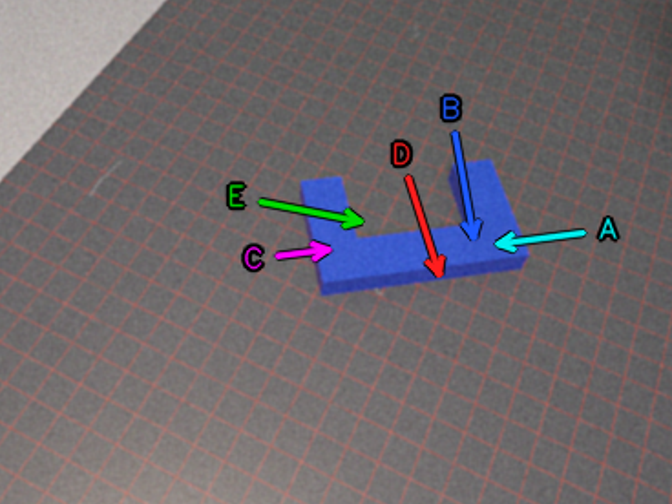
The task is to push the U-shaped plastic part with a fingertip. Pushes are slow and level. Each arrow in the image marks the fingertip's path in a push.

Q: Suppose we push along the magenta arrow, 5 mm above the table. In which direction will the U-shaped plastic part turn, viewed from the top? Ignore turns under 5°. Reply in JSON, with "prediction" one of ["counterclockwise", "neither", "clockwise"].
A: {"prediction": "neither"}
